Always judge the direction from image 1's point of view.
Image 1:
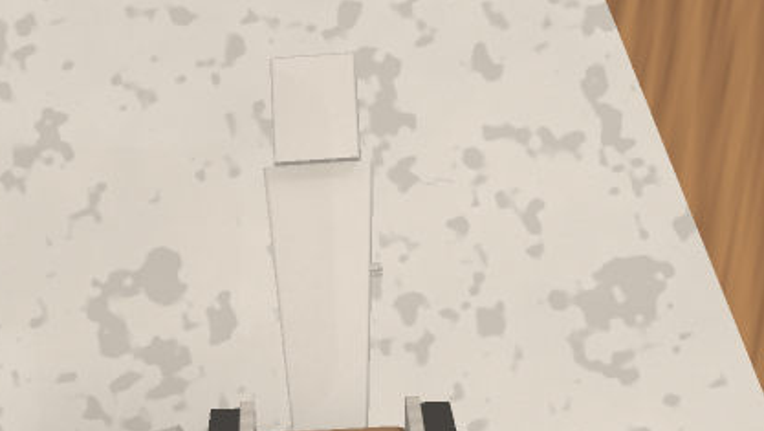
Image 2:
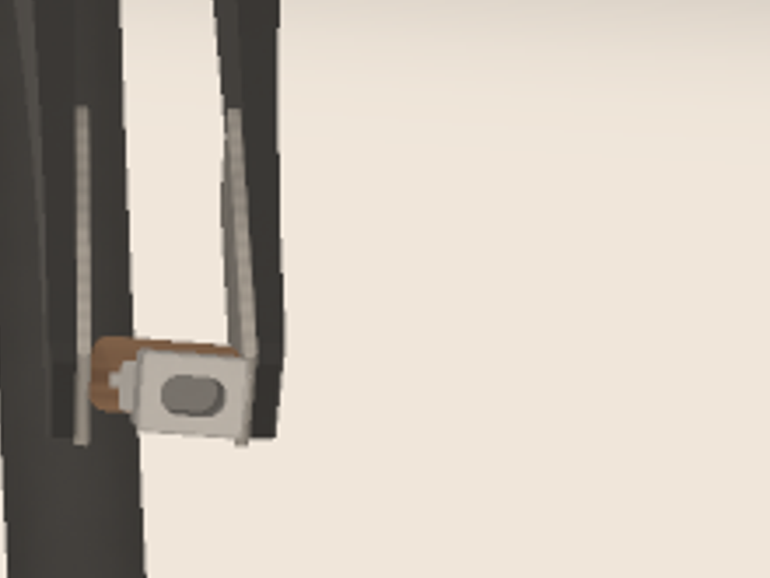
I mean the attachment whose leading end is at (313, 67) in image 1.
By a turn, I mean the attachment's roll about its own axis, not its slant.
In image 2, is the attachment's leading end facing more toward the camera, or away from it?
toward
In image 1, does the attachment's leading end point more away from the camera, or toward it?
away
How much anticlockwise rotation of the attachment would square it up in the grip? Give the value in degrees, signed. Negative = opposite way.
-4
